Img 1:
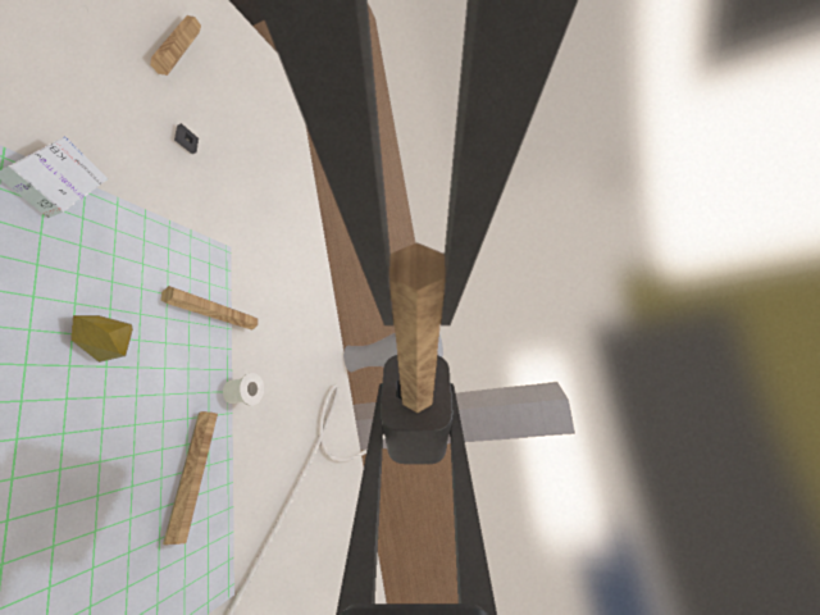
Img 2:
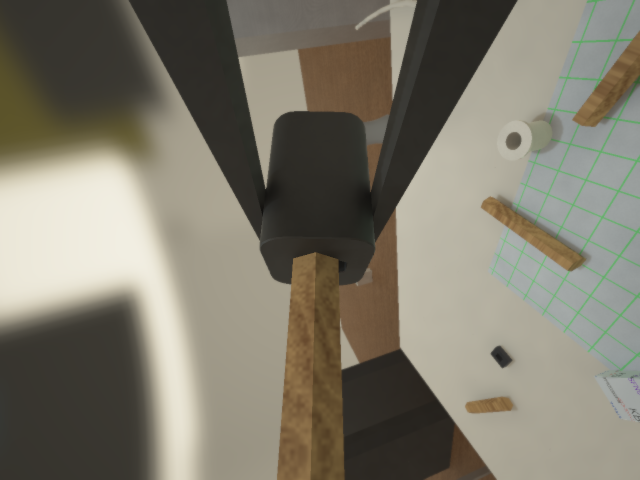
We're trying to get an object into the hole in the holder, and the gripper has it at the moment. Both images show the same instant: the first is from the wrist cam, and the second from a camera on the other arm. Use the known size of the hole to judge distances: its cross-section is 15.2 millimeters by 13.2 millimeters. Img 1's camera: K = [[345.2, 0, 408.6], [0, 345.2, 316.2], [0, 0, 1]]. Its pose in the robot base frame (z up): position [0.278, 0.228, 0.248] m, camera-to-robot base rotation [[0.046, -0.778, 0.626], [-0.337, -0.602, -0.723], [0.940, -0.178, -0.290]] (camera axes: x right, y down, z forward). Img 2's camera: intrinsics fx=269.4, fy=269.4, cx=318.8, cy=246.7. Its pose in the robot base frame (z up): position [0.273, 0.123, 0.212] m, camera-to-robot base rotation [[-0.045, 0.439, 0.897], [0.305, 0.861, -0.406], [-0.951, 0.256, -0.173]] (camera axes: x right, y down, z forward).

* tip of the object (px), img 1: (417, 396)
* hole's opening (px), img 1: (411, 388)
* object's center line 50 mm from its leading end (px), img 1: (417, 341)
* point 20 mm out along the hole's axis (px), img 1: (410, 365)
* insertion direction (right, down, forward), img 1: [0.02, 0.64, 0.77]
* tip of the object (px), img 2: (315, 265)
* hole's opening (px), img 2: (324, 267)
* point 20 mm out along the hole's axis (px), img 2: (324, 335)
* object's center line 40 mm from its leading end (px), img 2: (311, 431)
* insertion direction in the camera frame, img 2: [0.01, -0.90, 0.43]
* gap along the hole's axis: 1.0 mm
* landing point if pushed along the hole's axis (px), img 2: (315, 261)
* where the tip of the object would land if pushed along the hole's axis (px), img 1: (417, 397)
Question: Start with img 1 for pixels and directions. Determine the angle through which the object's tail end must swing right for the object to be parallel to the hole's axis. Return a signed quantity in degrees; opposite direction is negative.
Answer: 0
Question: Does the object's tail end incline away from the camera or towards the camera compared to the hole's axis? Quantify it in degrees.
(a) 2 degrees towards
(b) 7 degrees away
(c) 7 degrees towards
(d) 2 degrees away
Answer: c
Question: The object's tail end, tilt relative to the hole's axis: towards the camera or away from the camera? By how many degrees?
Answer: towards, 7 degrees
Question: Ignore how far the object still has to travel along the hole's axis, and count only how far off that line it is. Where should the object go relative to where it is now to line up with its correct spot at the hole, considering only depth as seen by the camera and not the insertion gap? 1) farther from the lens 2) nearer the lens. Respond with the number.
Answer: 1
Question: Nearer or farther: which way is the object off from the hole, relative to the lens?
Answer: Nearer
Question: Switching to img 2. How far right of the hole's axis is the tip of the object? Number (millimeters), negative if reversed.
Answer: -2.6
